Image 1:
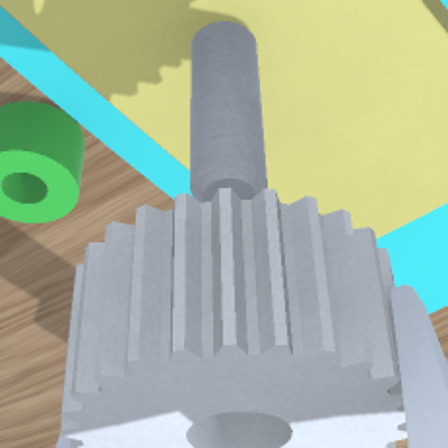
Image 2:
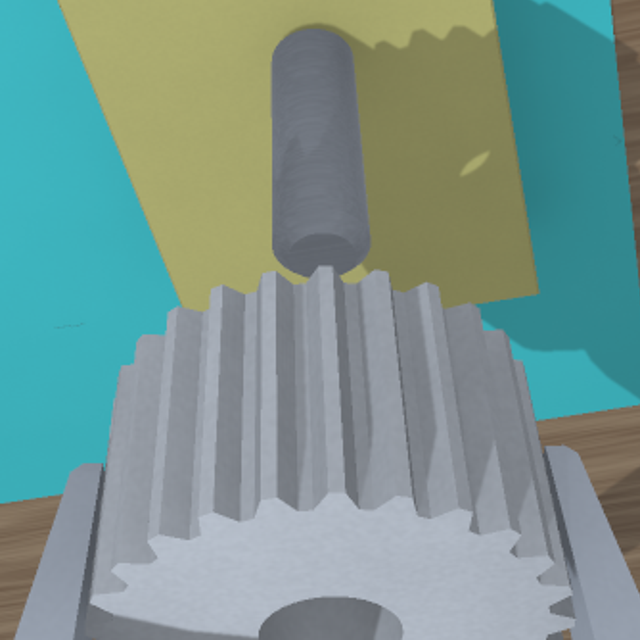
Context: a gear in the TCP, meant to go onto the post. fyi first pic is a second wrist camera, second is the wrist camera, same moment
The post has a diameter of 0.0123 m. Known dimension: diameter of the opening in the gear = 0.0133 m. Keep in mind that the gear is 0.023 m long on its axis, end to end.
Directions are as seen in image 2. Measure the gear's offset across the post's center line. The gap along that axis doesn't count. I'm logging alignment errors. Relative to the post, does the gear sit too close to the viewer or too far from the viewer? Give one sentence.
It sits too far from the viewer.

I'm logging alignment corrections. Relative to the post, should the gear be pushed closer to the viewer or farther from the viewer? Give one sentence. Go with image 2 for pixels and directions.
It should be pushed closer to the viewer.

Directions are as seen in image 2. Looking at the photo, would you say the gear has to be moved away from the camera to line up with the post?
No

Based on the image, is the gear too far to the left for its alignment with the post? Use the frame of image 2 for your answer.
Yes

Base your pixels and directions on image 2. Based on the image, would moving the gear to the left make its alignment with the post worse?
Yes
